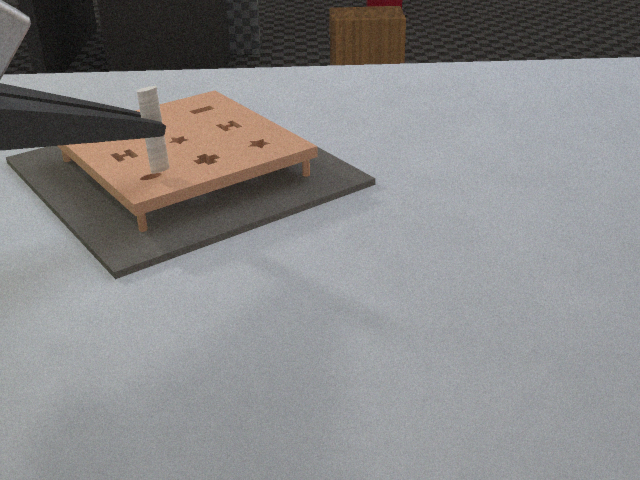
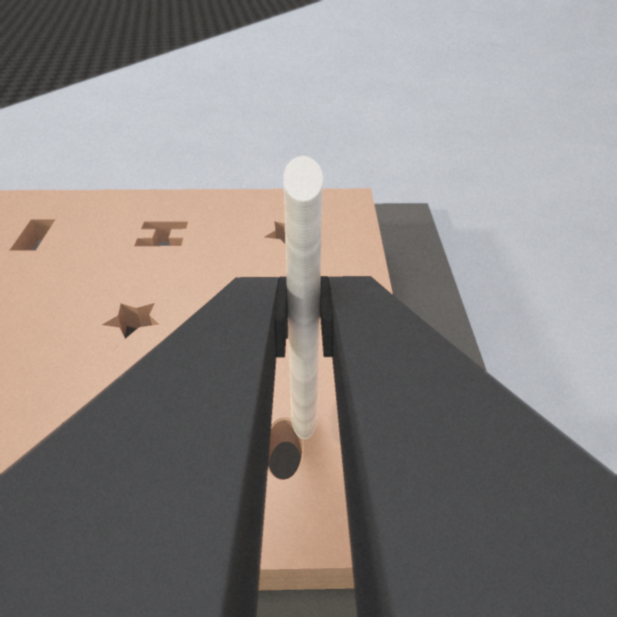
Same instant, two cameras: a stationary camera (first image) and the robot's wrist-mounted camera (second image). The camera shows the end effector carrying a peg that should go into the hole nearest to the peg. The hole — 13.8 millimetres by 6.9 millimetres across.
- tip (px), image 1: [160, 170]
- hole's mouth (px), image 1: [150, 176]
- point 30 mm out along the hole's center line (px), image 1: [144, 129]
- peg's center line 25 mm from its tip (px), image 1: [153, 131]
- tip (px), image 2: [304, 413]
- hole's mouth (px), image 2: [284, 447]
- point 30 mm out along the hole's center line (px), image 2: [278, 332]
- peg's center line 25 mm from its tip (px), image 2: [303, 319]
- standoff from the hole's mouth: 4 mm
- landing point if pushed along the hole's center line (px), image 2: [304, 426]
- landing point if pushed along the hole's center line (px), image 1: [161, 176]

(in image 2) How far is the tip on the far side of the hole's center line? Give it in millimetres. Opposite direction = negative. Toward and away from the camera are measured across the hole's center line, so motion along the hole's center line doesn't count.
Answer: +5

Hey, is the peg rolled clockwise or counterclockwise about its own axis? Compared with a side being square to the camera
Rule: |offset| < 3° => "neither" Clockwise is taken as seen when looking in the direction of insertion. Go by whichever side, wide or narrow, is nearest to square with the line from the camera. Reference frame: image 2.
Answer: neither

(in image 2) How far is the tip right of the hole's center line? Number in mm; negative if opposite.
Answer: +4

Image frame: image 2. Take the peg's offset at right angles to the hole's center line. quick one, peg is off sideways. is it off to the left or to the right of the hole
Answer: to the right

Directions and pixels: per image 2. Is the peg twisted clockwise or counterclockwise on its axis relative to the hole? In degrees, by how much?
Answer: 0°

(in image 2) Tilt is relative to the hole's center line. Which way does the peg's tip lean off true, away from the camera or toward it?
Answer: Away
